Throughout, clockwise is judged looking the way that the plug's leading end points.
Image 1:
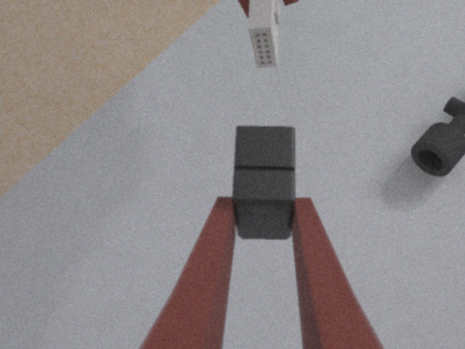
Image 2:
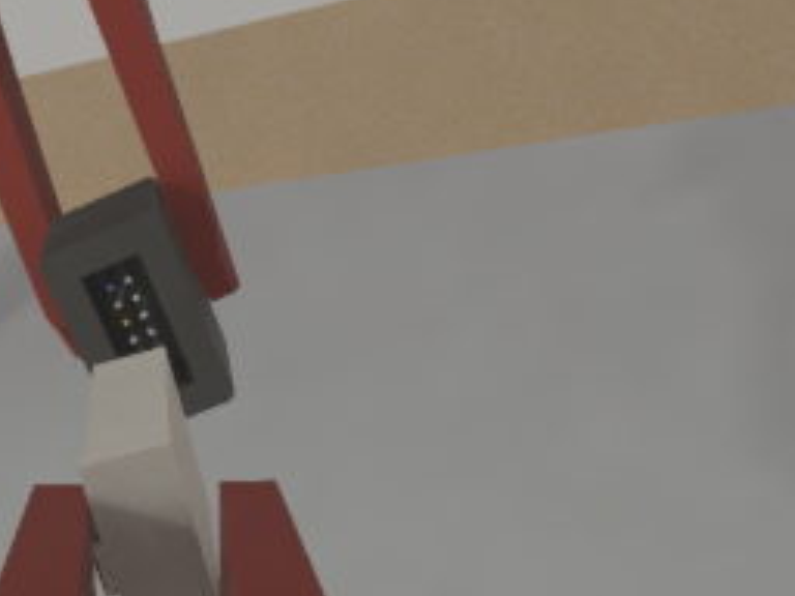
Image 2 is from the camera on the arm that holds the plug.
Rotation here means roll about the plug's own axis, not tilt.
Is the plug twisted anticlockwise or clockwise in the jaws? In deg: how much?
Anticlockwise, 14.6 degrees
